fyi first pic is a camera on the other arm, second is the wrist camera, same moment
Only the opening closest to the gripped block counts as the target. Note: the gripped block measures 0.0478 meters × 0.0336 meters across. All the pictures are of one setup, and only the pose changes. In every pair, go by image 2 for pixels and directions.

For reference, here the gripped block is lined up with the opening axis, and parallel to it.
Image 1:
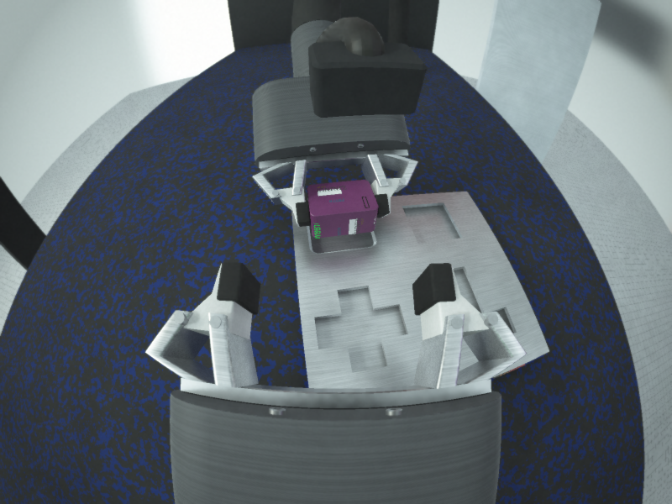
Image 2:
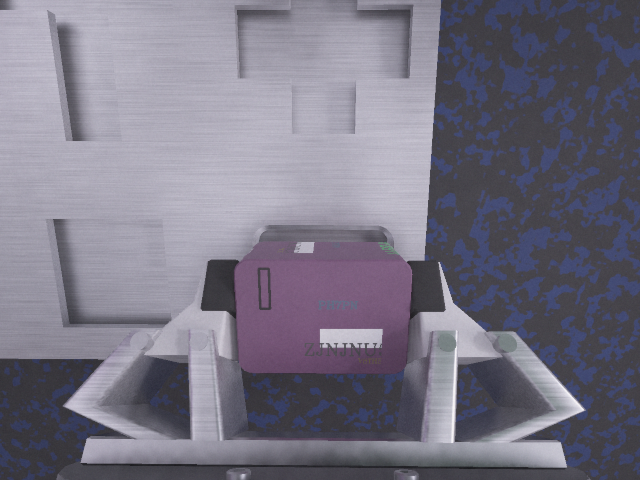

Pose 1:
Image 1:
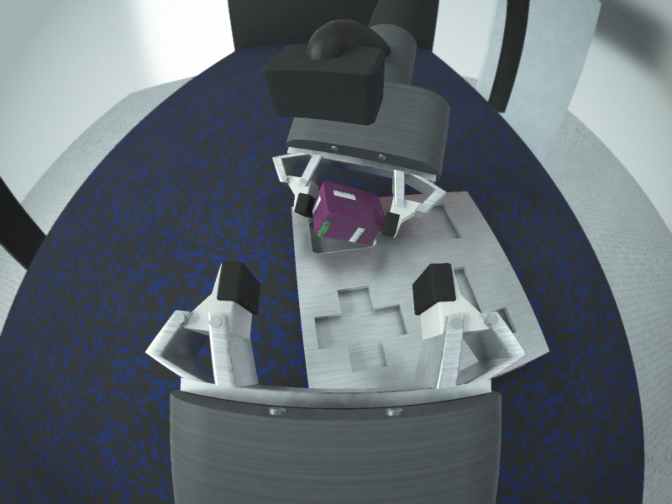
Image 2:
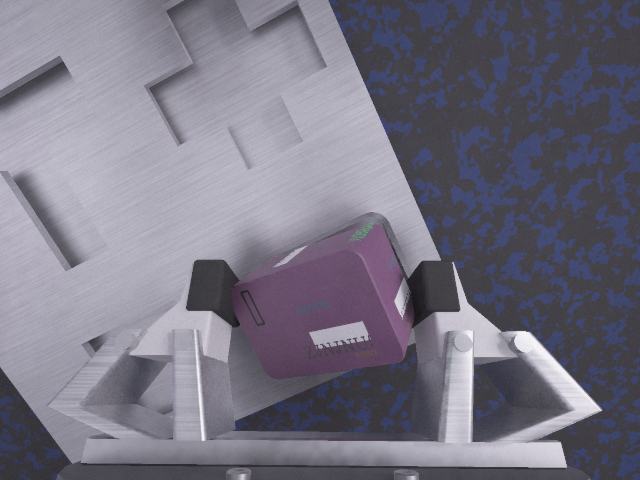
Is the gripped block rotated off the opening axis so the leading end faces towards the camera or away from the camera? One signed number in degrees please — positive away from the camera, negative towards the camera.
-5.9
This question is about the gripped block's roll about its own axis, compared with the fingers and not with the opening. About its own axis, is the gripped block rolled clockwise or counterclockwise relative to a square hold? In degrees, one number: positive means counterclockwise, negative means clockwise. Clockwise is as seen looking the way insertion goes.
26.5
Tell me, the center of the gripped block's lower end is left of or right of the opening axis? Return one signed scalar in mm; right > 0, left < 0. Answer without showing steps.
-1
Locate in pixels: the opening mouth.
(338, 282)

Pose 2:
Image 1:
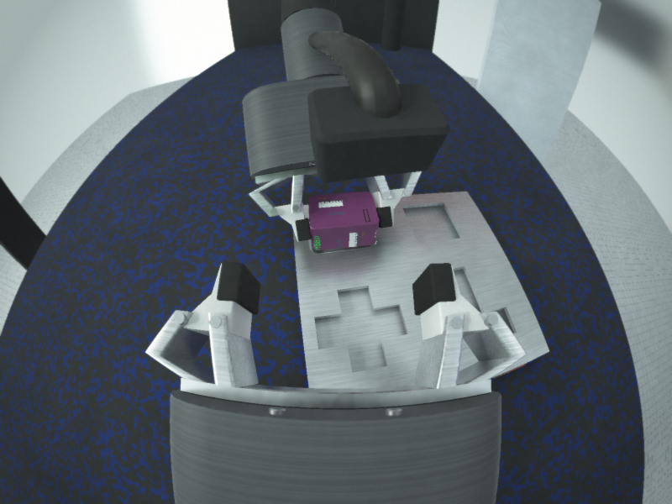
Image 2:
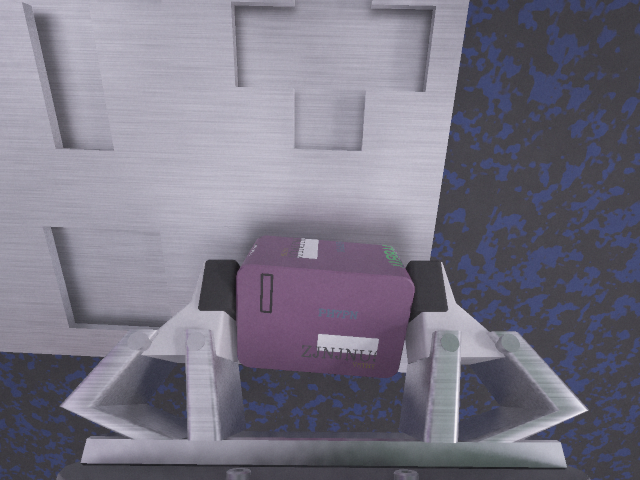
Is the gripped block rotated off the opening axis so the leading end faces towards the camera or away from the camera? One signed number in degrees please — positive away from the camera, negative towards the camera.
0.0
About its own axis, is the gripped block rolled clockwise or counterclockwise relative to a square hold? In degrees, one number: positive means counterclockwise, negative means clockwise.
-4.6
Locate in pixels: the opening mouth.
(322, 292)

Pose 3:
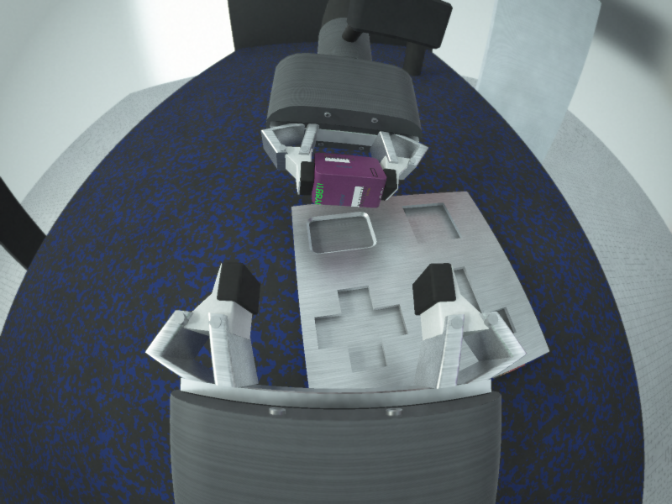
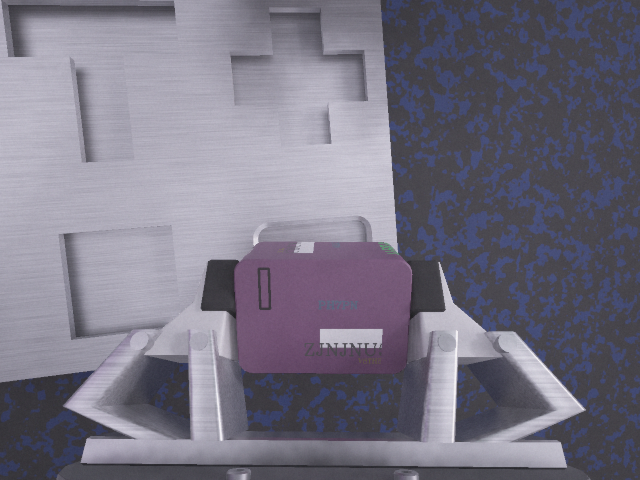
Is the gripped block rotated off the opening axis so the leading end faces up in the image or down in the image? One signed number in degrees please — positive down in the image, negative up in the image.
-9.0
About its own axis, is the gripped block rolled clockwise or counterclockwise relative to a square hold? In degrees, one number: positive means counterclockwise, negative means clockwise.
0.0
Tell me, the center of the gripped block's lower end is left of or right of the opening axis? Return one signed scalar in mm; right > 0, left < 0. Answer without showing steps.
-2
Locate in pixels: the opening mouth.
(316, 262)
